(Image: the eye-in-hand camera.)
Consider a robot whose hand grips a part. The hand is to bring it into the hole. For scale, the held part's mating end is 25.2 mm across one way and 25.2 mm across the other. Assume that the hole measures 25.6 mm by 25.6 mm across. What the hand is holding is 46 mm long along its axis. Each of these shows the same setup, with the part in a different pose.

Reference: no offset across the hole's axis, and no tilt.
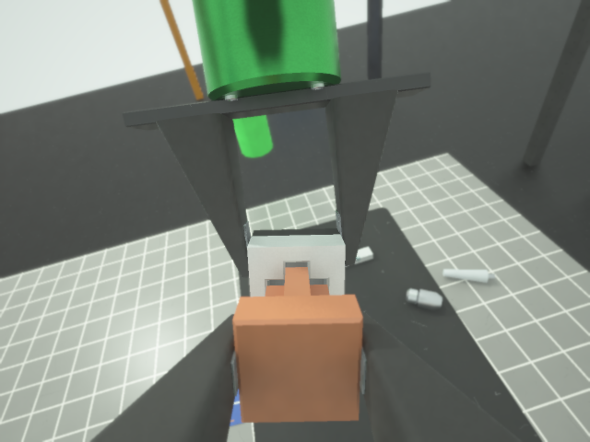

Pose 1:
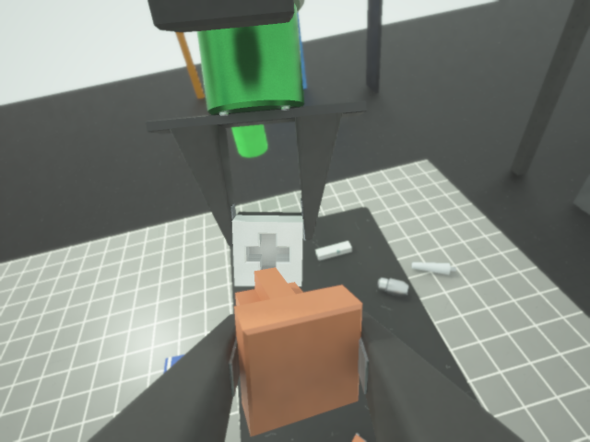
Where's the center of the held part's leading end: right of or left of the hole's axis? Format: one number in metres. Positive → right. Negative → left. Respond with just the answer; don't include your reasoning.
0.0030
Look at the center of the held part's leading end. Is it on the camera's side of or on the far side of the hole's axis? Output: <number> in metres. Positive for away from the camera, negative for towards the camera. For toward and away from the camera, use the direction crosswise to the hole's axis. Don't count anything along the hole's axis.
-0.0050
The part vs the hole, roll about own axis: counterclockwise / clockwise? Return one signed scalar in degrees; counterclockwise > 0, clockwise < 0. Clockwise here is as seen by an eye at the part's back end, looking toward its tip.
2
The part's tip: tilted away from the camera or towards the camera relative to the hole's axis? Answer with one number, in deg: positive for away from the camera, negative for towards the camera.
4
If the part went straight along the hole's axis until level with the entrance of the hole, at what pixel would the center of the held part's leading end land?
(274, 248)

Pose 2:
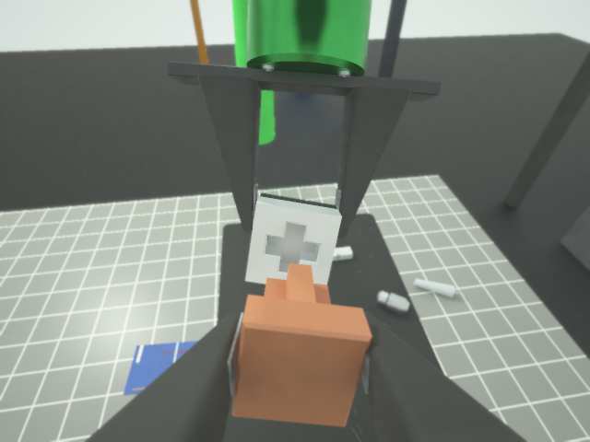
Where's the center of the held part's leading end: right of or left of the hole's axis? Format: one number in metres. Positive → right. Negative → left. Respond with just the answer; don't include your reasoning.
0.0015
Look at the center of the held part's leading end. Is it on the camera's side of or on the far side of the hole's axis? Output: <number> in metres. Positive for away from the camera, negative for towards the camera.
0.0085
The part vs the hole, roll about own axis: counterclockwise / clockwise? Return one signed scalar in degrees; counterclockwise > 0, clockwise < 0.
1
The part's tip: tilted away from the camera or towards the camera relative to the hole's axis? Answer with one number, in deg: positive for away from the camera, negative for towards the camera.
-5
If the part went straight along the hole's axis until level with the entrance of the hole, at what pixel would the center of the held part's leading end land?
(295, 266)

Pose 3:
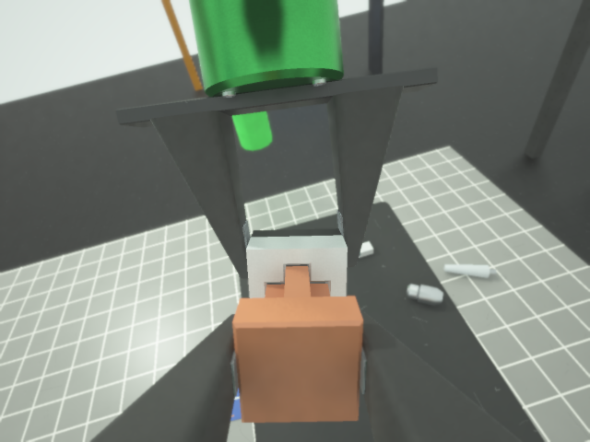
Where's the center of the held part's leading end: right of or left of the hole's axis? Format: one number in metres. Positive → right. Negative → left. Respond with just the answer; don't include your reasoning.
-0.0001
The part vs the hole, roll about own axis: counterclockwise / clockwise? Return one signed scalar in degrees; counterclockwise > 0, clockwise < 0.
0
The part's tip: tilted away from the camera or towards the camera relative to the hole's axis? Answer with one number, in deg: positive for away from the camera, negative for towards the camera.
0
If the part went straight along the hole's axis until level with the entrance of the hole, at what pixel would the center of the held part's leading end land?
(297, 293)

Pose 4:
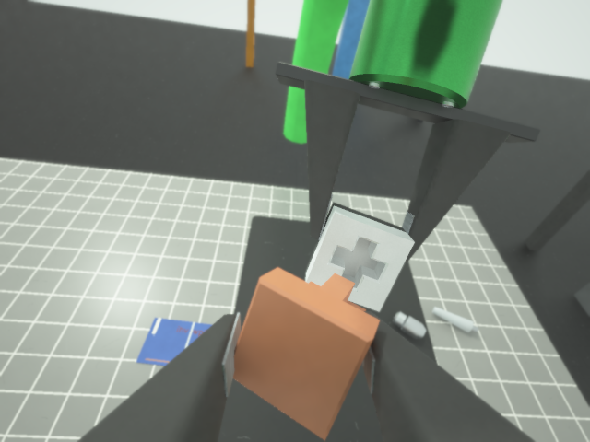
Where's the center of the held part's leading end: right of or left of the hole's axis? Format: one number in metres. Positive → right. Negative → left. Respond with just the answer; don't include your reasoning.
-0.0135
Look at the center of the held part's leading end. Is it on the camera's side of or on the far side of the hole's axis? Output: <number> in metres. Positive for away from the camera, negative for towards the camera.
0.0038
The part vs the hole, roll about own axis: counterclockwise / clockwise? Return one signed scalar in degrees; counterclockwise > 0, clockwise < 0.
1
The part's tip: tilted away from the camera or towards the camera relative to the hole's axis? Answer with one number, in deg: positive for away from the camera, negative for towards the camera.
12
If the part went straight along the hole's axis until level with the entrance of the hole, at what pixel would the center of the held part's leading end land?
(331, 274)
